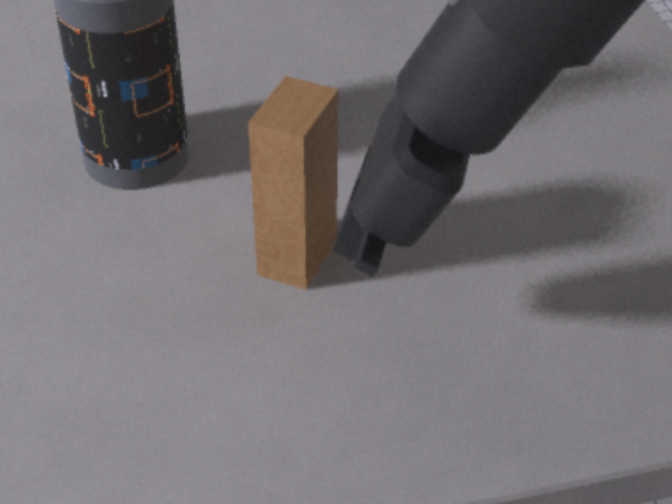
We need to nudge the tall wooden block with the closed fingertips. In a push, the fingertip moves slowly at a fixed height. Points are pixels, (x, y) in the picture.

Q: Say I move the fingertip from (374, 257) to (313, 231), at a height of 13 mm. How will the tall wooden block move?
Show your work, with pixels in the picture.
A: In the picture, it goes mostly left.
The center of mass is at (295, 186). Projected to the push's height, it's at (297, 240).
The push's line passes above the center of mass.
Pushing left, above the center of mass, turns it counterclockwise.
Answer: It slides, and turns counterclockwise by about 15° (seen from above).
